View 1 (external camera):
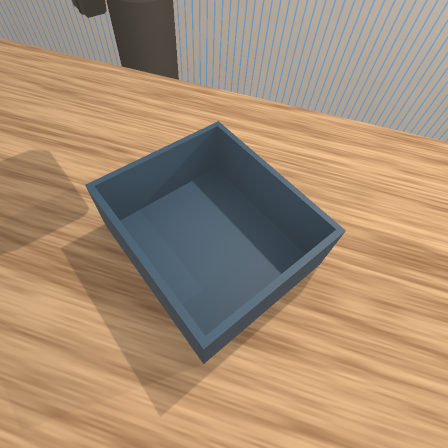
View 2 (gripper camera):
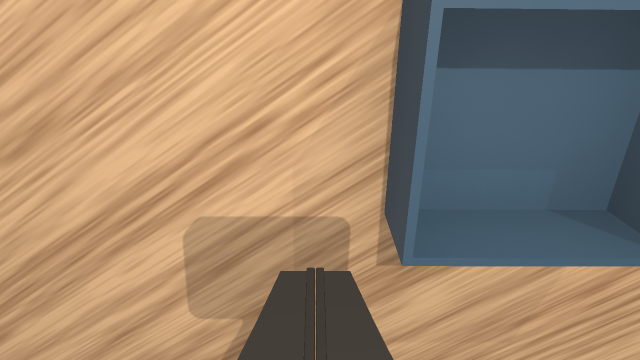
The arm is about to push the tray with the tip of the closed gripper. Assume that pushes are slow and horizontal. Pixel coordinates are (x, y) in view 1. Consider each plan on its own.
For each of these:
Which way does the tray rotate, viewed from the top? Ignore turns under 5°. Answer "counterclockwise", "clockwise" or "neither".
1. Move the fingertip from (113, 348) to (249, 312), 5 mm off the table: counterclockwise
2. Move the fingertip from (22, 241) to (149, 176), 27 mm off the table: clockwise
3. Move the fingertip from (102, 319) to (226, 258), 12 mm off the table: counterclockwise
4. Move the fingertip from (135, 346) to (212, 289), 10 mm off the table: counterclockwise
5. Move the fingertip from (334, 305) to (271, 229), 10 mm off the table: counterclockwise
